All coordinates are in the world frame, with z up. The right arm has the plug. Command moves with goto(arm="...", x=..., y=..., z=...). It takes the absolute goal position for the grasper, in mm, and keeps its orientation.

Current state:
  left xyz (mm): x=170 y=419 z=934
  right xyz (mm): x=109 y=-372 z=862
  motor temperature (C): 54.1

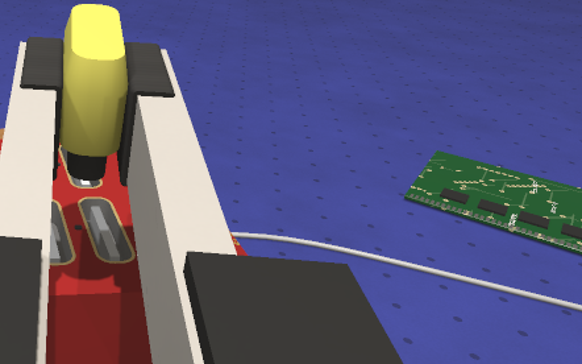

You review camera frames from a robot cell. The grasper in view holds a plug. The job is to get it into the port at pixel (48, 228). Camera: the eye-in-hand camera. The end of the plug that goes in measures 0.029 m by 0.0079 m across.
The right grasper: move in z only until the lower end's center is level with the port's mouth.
goto(arm="right", x=109, y=-372, z=831)
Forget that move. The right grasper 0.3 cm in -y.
goto(arm="right", x=109, y=-375, z=862)
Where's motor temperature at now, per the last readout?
54.1 C
